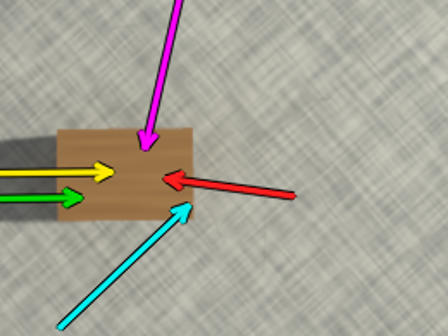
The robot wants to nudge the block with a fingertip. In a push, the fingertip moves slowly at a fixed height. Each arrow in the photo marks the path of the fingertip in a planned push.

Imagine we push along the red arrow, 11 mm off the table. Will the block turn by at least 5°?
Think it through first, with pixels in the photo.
The push goes from (292, 195) to (167, 178).
In the photo, it goes mostly left.
The center of mass is at (122, 173).
The push's line passes through the center of mass.
Pushing left, through the center of mass, slides it with almost no turn.
Answer: No
